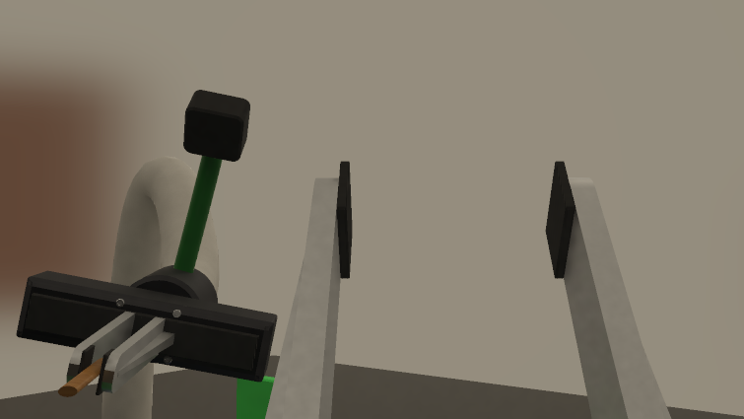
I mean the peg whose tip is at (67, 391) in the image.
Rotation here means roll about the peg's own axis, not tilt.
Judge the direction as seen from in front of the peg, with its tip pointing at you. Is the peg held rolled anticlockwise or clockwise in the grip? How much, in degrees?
Anticlockwise, 11°

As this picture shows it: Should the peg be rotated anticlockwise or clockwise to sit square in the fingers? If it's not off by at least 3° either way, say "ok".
Clockwise

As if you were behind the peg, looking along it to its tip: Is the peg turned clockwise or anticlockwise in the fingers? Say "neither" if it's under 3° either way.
Clockwise
